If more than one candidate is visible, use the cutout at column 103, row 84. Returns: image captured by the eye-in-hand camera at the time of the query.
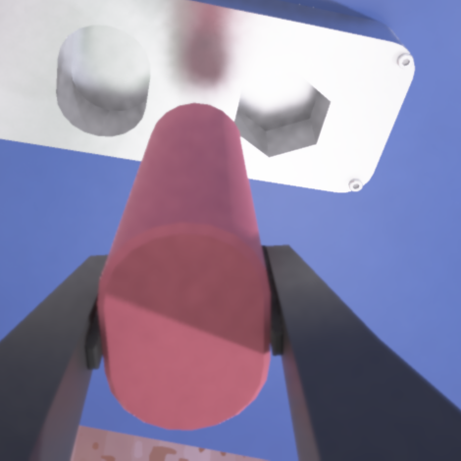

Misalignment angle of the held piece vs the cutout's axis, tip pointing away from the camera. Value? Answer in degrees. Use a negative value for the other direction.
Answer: 14
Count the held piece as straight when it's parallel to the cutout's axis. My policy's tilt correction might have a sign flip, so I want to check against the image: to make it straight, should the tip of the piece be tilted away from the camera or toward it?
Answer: The tip should be tilted toward the camera.
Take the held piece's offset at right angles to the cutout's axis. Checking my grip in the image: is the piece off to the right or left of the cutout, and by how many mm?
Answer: Right, 36.2 mm
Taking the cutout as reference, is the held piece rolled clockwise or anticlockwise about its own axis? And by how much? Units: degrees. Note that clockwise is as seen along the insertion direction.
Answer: 12° anticlockwise
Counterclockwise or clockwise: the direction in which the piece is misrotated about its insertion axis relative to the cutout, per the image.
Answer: counterclockwise
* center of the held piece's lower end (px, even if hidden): [196, 165]
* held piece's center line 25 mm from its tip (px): [194, 201]
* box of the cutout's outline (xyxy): [56, 25, 150, 136]
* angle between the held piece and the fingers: 0°
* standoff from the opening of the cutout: 36.5 mm
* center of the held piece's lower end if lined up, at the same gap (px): [75, 139]
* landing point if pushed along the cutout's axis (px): [202, 107]
